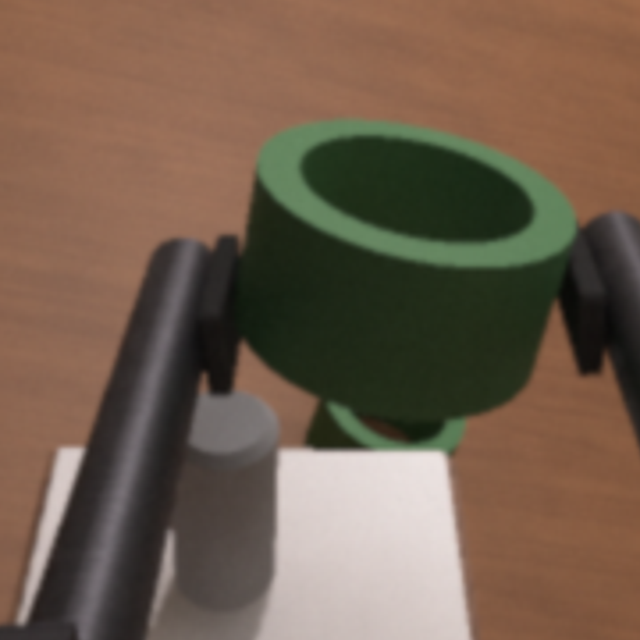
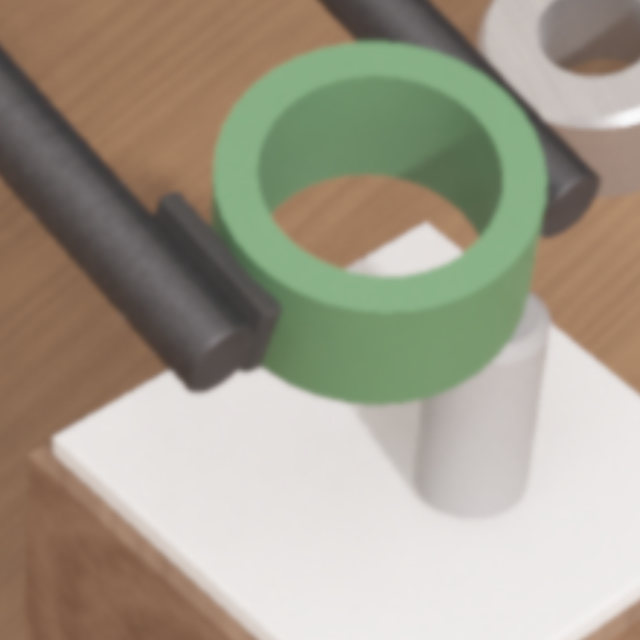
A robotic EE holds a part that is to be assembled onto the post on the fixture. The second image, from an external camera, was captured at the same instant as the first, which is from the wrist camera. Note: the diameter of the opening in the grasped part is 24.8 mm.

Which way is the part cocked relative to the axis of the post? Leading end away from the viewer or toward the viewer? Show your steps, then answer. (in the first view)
If it were straight, the part would be seen about 50° from end-on
It's seen about 59° from end-on
Its rear end leans 59 - 50 = 9° away from the viewer, so its leading end points toward the viewer
Final answer: toward
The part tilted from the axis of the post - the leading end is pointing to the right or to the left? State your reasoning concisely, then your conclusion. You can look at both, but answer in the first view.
Leading end at [384, 329]
10 mm back along its center line: [402, 250]
If it were straight, that would be at [390, 256]
The difference has a component of 12.5 px to the right
At about 9.45 px/mm, that's 12.5 / 9.45 = 1.3 mm
Its rear end leans asin(1.3 / 10) = 7° that way, so its leading end points to the left
Final answer: left
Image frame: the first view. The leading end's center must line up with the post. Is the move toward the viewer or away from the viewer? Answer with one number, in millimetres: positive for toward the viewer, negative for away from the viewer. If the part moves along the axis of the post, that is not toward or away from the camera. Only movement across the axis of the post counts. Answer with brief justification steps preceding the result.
The first view: leading end at [384, 329], post at [223, 420]
The second view: leading end at [370, 271], post at [492, 312]
Let g be the gap along the axis, d the offset away from the first view's camera, and s the offset to the right in the first view
s ≈ 17.9 mm
In the first view it looks 9.3 mm out along the axis: 0.71 g + 0.7 d - 0.06 s = 9.3
In the second view it looks 2.6 mm out along the axis: 0.71 g - 0.48 d - 0.52 s = 2.6
Solving: g = 15.9 mm, d = -1.3 mm
Final answer: -1.3
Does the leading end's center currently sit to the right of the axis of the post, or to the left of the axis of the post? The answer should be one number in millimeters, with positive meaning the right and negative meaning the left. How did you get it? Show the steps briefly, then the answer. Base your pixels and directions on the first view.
Leading end at [384, 329], post at [223, 420]
Gap along the axis ≈ 16.0 mm
Pushed straight on, it lands at [374, 433]
Its miss has a component of 152.3 px to the right
Scale that way ≈ 8.5 px/mm
Offset = 152.3 / 8.5 = 17.9 mm
Final answer: 17.9
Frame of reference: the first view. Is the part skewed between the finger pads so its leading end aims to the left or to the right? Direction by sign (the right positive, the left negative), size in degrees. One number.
-15
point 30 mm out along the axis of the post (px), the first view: [220, 210]
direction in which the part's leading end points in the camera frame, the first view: [-0.18, 0.88, 0.43]
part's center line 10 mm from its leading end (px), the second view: [376, 217]
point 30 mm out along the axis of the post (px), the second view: [518, 111]
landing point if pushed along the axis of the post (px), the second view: [359, 376]
